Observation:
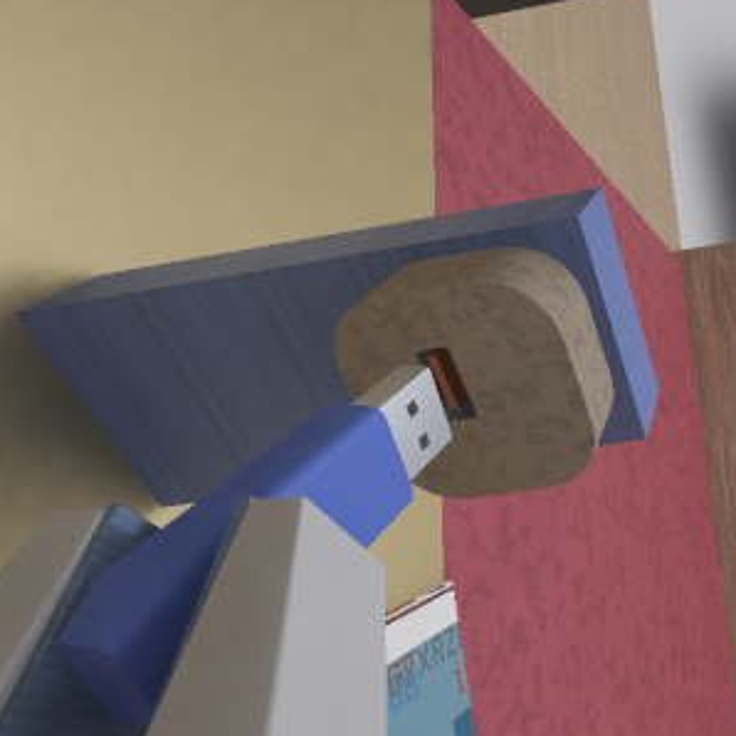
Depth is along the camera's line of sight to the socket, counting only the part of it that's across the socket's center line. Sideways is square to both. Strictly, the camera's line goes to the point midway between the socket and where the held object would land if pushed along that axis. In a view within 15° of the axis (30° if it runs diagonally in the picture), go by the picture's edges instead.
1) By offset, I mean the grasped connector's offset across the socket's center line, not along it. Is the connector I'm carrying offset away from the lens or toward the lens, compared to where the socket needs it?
It's offset toward the lens.

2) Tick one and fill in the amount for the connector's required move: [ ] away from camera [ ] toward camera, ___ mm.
Away from camera, 3.1 mm

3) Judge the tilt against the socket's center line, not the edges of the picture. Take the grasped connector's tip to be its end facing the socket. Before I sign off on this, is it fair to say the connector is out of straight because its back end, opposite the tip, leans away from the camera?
Yes

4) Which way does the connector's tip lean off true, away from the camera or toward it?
Toward

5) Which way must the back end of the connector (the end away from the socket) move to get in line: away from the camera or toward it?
Toward it

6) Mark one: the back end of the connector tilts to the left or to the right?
left

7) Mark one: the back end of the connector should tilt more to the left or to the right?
right

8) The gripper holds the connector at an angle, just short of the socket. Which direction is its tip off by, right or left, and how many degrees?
Right, 6.6 degrees

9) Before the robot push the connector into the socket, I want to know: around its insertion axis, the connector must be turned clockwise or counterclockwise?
Counterclockwise

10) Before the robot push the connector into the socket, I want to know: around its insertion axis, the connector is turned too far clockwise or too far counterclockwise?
Too far clockwise

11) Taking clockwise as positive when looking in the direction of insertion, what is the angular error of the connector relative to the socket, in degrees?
7.3°
